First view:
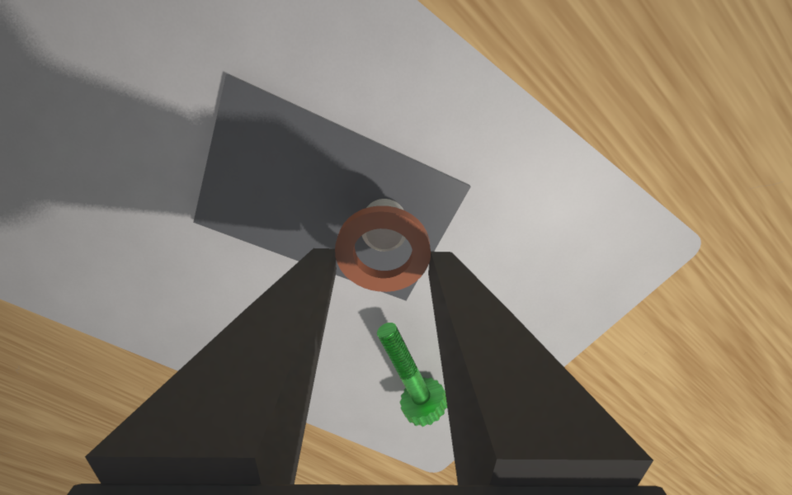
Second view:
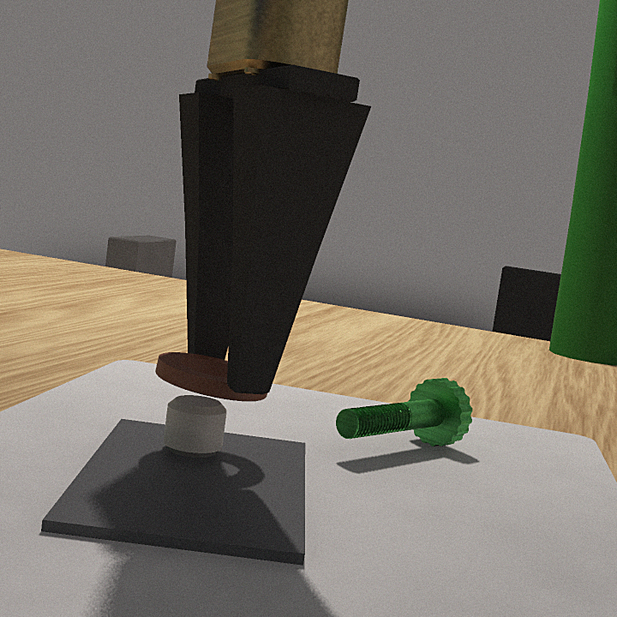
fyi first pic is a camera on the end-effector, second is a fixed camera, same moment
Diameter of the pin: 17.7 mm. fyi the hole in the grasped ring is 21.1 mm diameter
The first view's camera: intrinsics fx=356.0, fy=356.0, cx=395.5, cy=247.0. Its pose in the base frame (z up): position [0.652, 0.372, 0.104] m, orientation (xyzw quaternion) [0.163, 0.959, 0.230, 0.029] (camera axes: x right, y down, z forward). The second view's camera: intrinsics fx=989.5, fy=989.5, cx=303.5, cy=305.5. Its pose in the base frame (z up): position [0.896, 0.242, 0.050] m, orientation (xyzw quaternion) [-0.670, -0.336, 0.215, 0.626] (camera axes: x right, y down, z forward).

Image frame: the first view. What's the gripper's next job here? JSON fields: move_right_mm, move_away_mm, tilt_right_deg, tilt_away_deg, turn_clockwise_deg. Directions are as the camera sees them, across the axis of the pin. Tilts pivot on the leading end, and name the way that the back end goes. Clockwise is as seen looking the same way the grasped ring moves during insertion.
{"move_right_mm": 0.2, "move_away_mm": -3.3, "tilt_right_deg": 2, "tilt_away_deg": -6, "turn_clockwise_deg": 0}
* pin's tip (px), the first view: (384, 233)
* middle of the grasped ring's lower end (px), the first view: (383, 247)
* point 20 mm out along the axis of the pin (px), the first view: (383, 258)
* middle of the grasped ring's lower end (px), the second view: (211, 383)
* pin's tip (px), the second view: (198, 400)
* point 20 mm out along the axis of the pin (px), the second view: (206, 334)
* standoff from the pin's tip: 5.3 mm
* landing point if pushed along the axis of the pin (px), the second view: (209, 401)
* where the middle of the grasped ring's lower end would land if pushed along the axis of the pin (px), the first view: (383, 240)
